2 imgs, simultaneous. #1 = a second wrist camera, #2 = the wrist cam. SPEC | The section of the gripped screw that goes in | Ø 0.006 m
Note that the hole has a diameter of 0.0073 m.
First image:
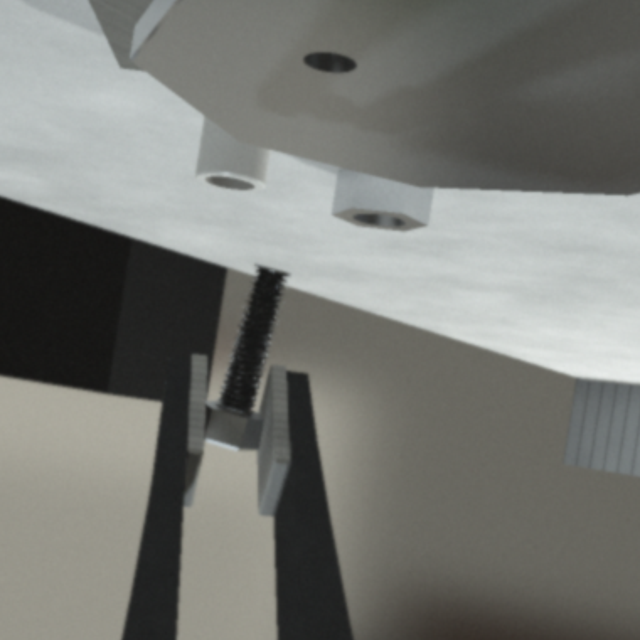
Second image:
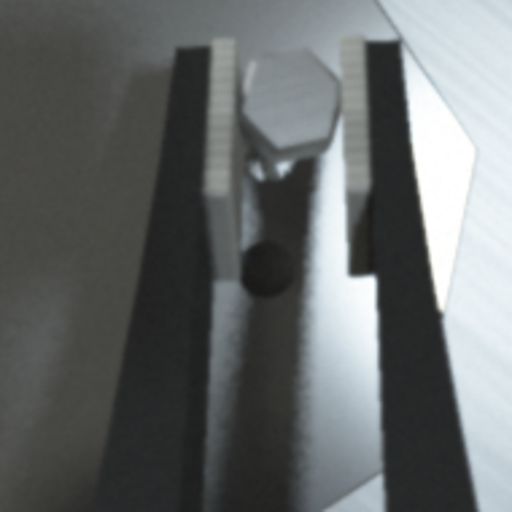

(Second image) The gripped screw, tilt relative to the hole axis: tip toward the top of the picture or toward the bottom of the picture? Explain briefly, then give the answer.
Tip at (270, 155)
20 mm back along its center line: (285, 116)
If it were straight, that would be at (266, 149)
The difference has a component of 32.6 px toward the top of the picture
At about 10.41 px/mm, that's 32.6 / 10.41 = 3.1 mm
Its rear end leans asin(3.1 / 20) = 9° that way, so its tip points toward the bottom of the picture
Answer: Down

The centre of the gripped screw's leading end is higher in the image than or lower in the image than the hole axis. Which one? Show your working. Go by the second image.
Tip at (270, 155), hole at (266, 270)
Gap along the axis ≈ 26.5 mm
Pushed straight in, it lands at (274, 161)
Its miss has a component of 109.1 px toward the top of the picture
Scale that way ≈ 7.95 px/mm
Offset = 109.1 / 7.95 = 13.7 mm
Answer: Higher

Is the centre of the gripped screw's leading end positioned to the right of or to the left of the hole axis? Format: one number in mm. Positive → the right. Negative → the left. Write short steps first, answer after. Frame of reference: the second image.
Tip at (270, 155), hole at (266, 270)
Gap along the axis ≈ 26.5 mm
Pushed straight in, it lands at (274, 161)
Its miss has a component of 8.7 px to the right
Scale that way ≈ 7.93 px/mm
Offset = 8.7 / 7.93 = 1.1 mm
Answer: +1.1

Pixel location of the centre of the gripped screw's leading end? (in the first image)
(273, 268)

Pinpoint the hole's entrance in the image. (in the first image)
(330, 62)

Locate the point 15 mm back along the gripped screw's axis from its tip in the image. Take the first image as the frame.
(246, 365)

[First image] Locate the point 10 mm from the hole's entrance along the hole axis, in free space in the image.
(318, 136)

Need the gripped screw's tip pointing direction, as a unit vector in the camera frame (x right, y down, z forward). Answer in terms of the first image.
[0.26, -0.95, -0.15]

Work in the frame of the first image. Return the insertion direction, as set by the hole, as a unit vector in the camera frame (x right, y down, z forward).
[0.15, -0.99, 0.00]

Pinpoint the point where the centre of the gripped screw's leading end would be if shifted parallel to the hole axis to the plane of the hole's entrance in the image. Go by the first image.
(300, 92)
